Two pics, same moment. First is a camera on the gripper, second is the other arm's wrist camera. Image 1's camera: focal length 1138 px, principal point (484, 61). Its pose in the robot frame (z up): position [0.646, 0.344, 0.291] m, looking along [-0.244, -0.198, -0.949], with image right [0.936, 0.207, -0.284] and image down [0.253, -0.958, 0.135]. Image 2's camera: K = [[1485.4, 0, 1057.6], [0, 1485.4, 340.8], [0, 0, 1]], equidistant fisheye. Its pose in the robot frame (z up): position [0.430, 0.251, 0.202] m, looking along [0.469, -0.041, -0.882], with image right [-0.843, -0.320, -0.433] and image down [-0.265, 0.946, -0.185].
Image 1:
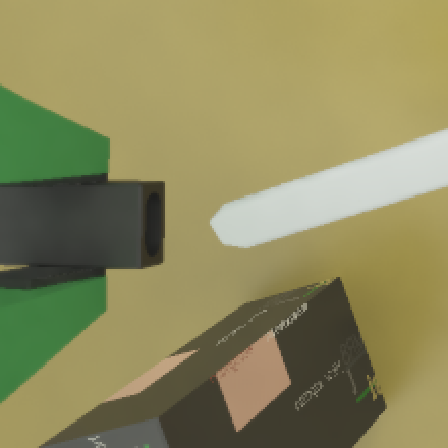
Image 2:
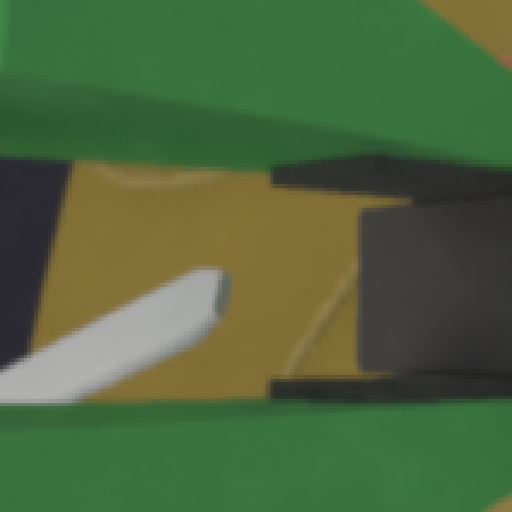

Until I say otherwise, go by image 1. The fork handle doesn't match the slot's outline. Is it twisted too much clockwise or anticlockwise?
anticlockwise
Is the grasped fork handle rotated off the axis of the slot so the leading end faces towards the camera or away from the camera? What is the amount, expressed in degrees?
Away, 18°
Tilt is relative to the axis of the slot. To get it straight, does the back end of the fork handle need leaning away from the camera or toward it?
Away from the camera
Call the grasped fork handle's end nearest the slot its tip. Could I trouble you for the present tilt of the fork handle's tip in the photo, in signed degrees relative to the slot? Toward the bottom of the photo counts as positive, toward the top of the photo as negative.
+15°
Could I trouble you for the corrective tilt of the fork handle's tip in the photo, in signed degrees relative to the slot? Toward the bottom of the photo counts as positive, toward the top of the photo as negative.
-15°
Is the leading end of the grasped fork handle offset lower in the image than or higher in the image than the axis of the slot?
Lower
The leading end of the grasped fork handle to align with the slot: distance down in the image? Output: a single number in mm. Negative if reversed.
-1.0
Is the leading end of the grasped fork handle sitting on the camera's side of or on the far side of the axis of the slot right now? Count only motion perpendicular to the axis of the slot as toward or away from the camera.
Camera's side
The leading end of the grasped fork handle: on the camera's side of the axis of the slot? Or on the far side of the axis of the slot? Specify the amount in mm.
Camera's side, 10.1 mm
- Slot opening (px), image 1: (153, 224)
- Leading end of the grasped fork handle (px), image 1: (218, 231)
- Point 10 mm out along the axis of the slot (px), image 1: (203, 225)
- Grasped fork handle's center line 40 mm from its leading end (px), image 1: (408, 170)
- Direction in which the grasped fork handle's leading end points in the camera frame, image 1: [-0.85, 0.30, 0.44]
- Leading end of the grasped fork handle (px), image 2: (223, 294)
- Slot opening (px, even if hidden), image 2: (397, 291)
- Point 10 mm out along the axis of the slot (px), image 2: (344, 294)
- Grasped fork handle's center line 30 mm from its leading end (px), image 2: (58, 375)
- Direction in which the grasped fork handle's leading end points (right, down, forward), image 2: [0.93, -0.28, -0.24]
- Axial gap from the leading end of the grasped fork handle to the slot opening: 17.7 mm
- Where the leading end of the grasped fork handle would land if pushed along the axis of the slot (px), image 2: (307, 289)
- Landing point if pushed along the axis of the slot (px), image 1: (124, 229)
